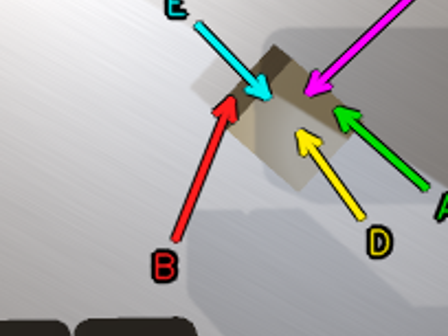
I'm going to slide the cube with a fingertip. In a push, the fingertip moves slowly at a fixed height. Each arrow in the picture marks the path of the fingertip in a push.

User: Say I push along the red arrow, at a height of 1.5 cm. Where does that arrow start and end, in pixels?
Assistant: From (175, 239) to (231, 100)

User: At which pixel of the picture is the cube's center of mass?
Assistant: (285, 115)

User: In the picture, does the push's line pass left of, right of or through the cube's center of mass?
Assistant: Left of it

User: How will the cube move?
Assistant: It slides, and turns clockwise by about 50° (seen from above).
